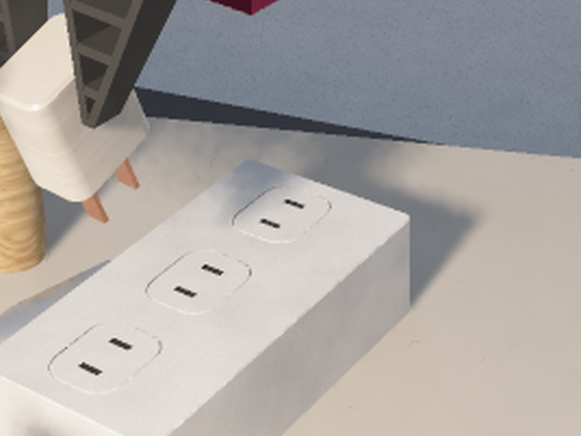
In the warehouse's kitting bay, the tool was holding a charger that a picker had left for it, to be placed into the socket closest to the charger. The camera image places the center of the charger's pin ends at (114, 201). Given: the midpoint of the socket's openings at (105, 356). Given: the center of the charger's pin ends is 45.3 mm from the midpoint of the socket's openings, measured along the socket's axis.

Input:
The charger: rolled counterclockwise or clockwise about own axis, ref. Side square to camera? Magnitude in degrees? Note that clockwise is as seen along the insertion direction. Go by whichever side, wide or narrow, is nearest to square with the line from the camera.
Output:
Counterclockwise, 31 degrees

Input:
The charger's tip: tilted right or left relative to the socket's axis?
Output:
Right

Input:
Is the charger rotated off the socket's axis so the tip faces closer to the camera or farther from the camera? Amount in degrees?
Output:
Farther, 14 degrees

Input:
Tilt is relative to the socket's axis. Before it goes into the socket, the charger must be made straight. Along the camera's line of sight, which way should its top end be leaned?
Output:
Away from the camera

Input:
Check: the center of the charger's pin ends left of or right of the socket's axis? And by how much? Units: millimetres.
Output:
Right, 6.6 mm

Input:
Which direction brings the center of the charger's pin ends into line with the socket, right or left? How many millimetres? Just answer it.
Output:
Left, 6.6 mm

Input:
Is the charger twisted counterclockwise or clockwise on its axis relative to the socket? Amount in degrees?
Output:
Clockwise, 4 degrees

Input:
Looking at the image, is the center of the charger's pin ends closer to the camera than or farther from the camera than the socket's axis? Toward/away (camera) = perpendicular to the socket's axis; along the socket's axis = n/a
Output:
Farther

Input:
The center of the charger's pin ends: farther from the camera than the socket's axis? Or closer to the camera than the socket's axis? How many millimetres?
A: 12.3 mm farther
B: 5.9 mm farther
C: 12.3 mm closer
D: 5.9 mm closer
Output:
B
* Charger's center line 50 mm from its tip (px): (52, 68)
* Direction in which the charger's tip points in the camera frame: [0.25, 0.67, 0.70]
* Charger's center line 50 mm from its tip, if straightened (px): (97, 30)
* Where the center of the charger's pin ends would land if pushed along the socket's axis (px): (128, 340)
